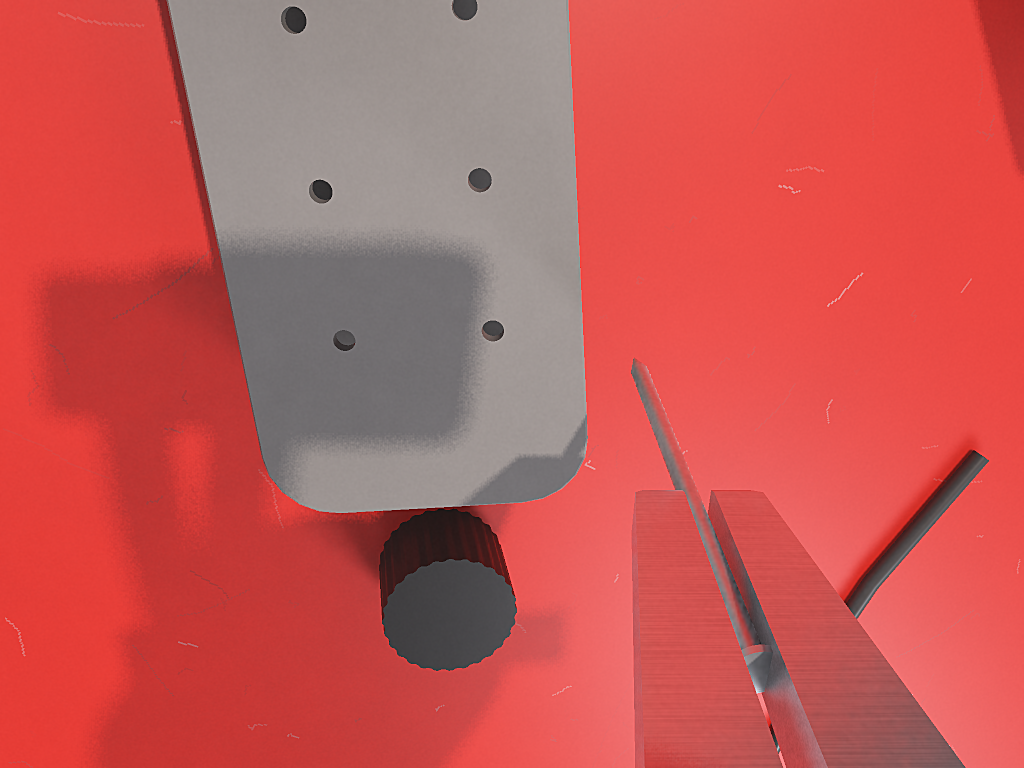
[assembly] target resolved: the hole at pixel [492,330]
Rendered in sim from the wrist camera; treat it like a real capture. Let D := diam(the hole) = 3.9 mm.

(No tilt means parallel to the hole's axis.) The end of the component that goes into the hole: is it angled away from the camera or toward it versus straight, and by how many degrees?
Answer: Toward the camera, 7°
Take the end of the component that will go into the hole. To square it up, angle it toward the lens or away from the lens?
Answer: Away from the lens
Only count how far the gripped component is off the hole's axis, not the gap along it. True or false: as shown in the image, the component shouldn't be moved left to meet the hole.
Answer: False
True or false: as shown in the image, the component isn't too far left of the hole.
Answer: True
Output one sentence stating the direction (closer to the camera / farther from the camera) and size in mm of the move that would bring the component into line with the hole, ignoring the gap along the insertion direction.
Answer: Move it 7.7 mm closer to the camera.
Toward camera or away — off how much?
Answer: 7.7 mm away from the camera.
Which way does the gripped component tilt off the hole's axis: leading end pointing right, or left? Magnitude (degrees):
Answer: Left, 4°
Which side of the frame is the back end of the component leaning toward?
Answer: Right
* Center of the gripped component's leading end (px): [634, 358]
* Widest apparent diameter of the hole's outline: 22 px
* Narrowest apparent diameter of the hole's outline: 21 px
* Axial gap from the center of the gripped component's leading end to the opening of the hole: 1.2 mm
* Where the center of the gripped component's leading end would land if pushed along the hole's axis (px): [633, 356]
